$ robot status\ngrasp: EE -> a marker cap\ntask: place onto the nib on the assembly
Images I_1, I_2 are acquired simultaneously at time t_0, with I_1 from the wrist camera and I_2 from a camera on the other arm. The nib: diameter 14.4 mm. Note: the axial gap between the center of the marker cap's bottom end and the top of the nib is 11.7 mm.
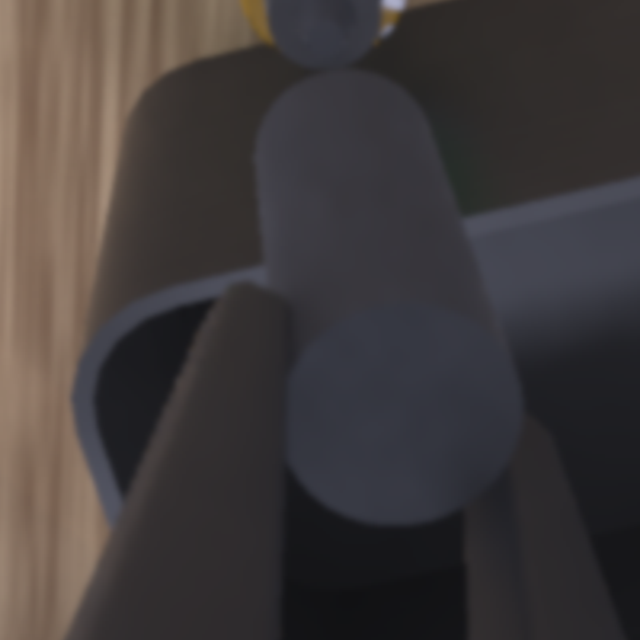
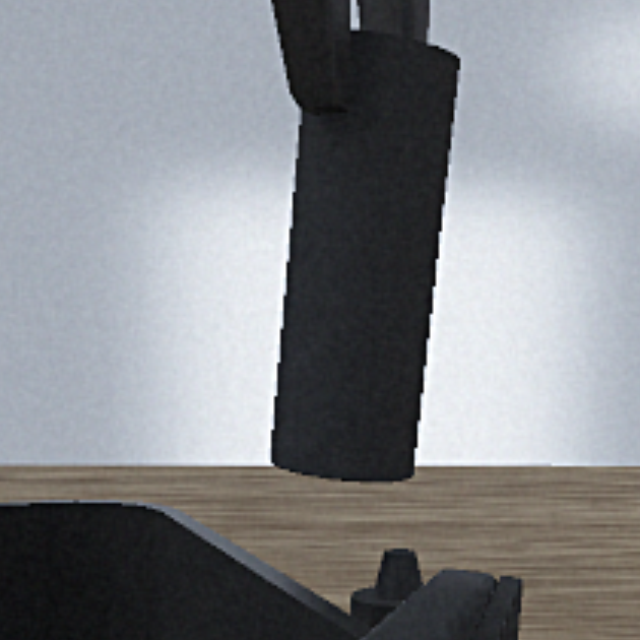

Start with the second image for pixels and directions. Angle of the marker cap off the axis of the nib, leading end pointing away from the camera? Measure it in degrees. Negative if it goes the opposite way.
2
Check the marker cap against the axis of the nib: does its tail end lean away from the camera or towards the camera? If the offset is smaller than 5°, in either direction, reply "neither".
neither
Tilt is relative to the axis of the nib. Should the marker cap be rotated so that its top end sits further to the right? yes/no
no
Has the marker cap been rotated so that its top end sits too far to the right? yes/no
yes
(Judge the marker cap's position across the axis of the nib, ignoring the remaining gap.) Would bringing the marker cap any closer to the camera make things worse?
Yes
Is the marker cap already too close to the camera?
Yes
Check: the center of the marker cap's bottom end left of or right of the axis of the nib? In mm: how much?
left, 8 mm
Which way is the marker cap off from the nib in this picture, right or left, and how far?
Left, 8 mm
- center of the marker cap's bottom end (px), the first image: (343, 152)
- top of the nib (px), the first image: (325, 39)
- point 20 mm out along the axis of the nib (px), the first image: (329, 121)
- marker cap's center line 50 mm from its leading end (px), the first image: (397, 395)
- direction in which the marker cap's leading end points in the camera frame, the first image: [-0.09, -0.22, 0.97]
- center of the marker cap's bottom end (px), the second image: (342, 468)
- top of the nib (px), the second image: (399, 551)
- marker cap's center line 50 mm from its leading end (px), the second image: (382, 73)
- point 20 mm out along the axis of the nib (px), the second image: (400, 405)
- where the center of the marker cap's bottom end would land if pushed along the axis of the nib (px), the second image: (342, 555)
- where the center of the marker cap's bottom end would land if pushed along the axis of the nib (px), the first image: (340, 103)
